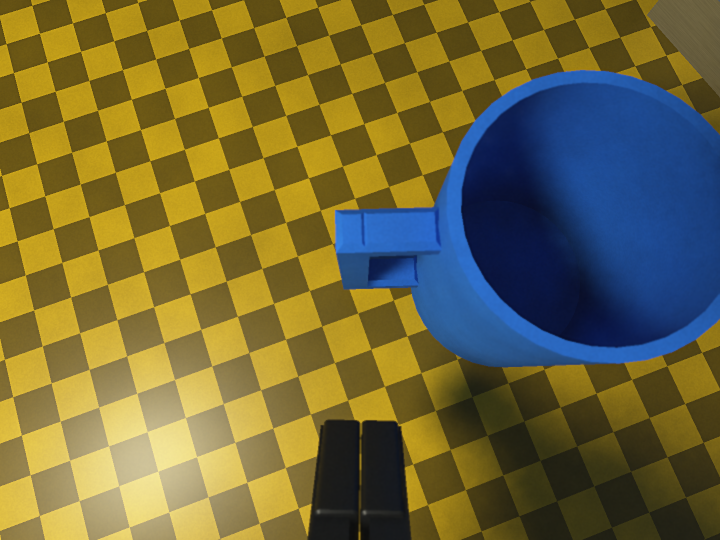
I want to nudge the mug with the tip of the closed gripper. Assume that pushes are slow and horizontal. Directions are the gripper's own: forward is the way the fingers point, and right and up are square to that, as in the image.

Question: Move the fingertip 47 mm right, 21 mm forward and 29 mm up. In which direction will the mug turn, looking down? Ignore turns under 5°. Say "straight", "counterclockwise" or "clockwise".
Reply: counterclockwise

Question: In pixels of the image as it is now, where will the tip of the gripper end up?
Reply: (527, 322)
